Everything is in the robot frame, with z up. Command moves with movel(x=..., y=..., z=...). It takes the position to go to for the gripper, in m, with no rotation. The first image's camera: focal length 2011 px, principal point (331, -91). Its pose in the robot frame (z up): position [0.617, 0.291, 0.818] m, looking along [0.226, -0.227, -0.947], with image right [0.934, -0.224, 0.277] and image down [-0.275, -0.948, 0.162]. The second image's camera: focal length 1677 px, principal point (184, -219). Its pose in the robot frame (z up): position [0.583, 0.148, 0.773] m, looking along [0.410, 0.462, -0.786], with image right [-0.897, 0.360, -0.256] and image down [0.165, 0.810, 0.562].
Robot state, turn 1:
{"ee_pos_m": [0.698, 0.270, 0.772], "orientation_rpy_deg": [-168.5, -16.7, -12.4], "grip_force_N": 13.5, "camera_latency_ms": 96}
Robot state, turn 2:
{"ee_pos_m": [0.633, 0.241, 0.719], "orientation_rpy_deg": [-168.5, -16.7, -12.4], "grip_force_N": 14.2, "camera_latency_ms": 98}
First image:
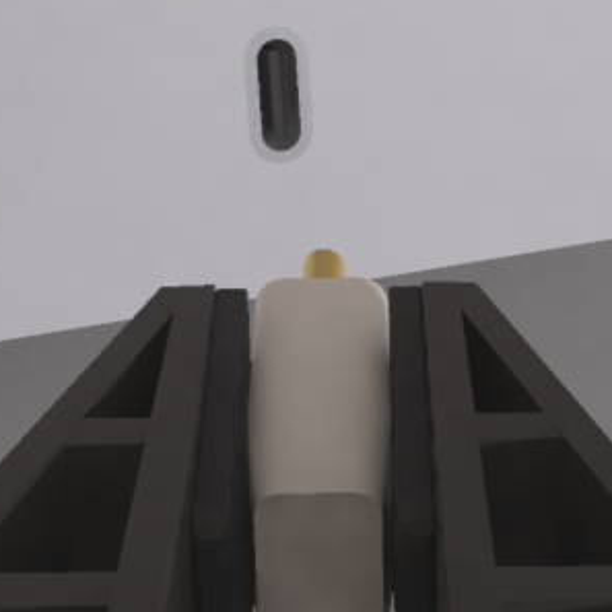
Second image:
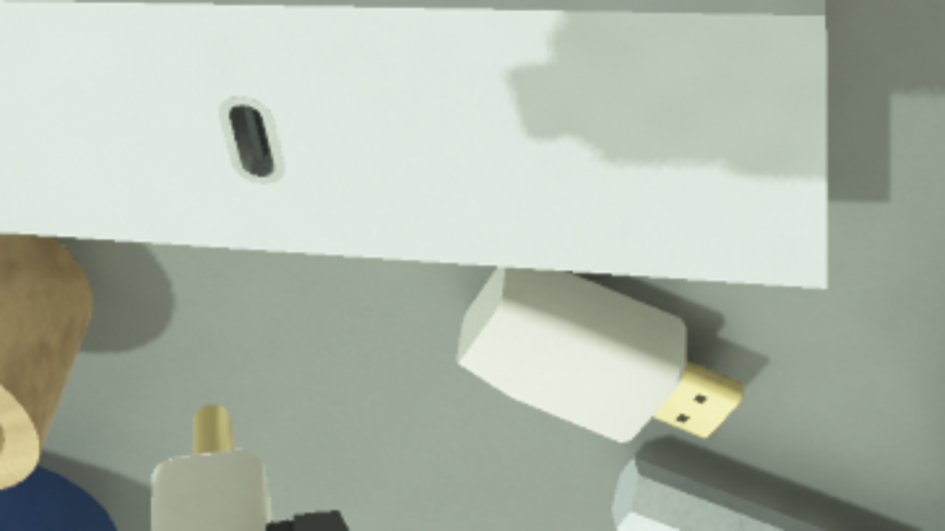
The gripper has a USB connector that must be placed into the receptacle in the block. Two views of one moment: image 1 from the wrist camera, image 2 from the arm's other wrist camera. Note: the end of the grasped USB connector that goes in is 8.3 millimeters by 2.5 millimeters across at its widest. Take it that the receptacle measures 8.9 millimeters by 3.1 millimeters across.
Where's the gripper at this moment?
[0.633, 0.241, 0.719]
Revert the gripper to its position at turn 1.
movel(x=0.698, y=0.270, z=0.772)
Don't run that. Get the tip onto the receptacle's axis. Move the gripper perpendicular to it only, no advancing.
movel(x=0.640, y=0.244, z=0.719)
